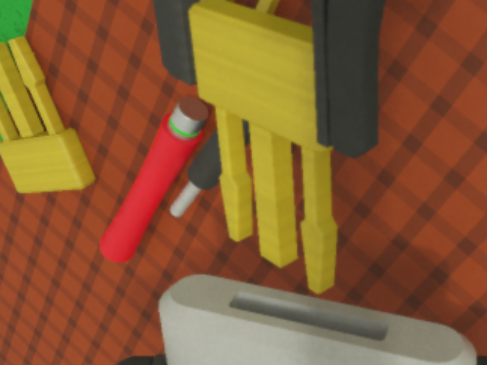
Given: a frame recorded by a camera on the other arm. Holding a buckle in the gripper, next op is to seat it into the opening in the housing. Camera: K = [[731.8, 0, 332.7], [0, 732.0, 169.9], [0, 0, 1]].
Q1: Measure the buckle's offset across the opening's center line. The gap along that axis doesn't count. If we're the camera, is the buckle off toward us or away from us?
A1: away from us

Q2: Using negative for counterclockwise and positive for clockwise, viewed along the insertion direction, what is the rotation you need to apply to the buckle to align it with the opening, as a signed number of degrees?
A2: -27°

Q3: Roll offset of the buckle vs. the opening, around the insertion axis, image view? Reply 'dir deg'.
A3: cw 27

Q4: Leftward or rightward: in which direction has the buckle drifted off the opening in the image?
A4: Leftward

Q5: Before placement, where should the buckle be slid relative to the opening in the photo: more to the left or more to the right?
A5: It should be slid more to the right.
